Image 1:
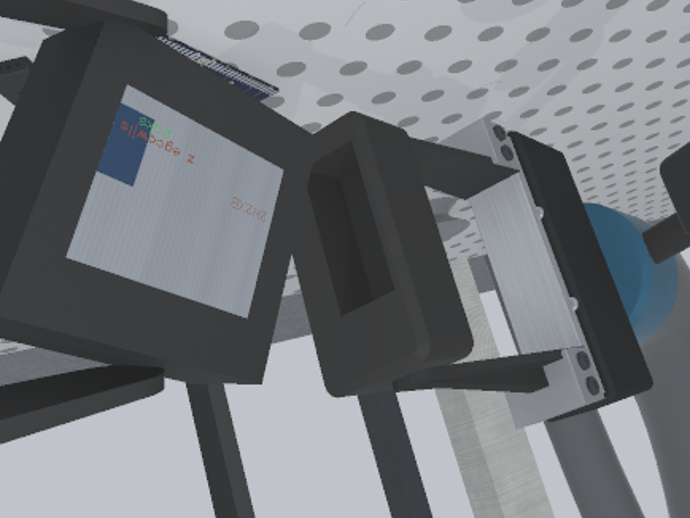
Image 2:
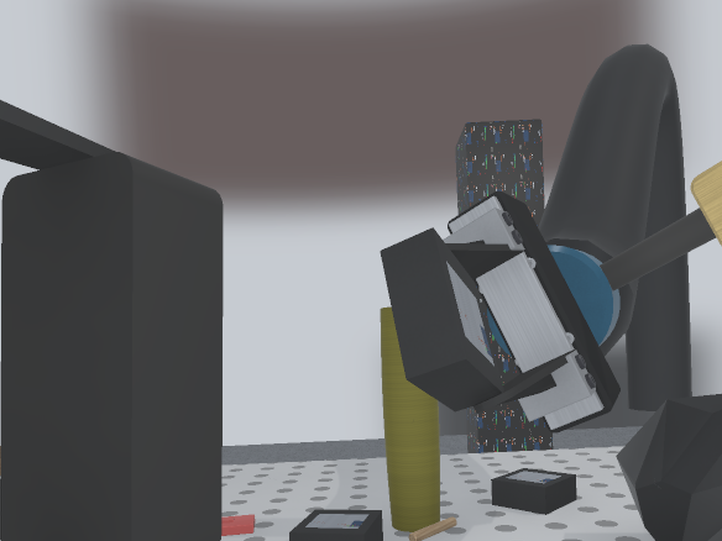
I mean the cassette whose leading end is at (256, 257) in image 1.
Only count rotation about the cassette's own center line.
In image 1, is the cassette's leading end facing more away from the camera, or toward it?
Away
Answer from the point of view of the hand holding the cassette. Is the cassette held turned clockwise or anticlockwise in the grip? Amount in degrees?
Anticlockwise, 8 deg
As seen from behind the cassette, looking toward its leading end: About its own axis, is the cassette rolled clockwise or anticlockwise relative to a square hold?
Anticlockwise
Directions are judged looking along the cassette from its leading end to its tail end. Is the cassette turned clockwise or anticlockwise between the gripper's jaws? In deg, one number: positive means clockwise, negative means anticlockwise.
8
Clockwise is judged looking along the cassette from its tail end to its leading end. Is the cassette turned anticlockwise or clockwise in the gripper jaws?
Anticlockwise
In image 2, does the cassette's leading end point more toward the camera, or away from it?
Toward
